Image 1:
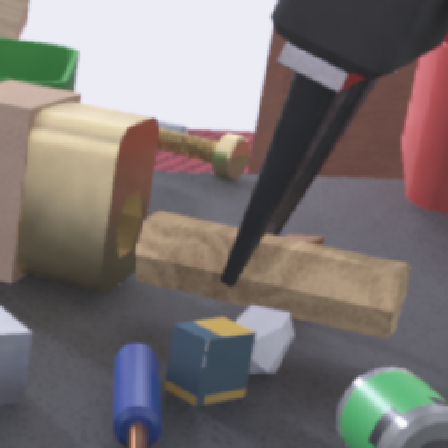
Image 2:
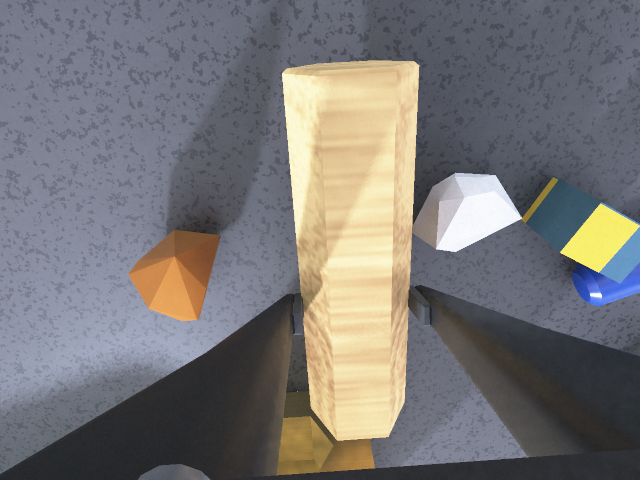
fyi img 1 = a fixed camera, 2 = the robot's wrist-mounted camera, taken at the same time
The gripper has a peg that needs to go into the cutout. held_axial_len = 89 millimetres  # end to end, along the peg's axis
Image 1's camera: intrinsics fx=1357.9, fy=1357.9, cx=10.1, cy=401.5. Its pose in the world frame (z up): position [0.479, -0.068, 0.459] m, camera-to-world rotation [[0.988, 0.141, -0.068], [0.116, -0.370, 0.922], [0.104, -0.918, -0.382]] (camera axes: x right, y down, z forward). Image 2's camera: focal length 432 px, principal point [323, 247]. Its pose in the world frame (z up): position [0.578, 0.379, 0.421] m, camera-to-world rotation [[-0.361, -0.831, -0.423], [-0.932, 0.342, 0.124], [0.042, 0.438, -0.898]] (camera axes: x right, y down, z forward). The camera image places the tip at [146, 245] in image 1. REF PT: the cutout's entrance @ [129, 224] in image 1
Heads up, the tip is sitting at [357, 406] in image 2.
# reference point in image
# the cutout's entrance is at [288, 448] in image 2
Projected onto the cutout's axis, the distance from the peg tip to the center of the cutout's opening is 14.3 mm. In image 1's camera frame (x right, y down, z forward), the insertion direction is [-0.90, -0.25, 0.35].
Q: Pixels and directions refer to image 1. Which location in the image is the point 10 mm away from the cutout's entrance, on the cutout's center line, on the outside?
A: [154, 230]
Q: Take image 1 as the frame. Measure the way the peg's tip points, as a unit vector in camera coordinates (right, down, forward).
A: [-0.90, -0.25, 0.35]
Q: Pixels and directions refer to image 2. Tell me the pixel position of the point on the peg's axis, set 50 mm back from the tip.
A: [354, 248]
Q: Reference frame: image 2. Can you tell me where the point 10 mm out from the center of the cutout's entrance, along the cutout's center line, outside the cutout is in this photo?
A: [285, 424]
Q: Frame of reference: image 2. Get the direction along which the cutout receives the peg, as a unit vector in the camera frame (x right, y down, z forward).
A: [0.05, 0.90, 0.44]
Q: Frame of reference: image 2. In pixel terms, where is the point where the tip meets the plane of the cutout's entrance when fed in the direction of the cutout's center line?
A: [358, 442]
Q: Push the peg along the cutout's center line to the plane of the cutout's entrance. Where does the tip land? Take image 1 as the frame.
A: [108, 237]
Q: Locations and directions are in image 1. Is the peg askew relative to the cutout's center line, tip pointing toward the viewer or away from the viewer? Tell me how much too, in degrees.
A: 0 deg
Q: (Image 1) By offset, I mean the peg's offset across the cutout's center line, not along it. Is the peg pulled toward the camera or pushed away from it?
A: pulled
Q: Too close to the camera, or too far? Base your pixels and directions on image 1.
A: Too close.
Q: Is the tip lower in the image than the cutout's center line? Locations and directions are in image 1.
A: yes
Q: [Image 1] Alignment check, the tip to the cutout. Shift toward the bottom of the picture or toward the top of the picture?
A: up
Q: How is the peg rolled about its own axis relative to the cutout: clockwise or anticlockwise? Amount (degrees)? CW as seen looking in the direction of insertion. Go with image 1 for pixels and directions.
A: 0 deg
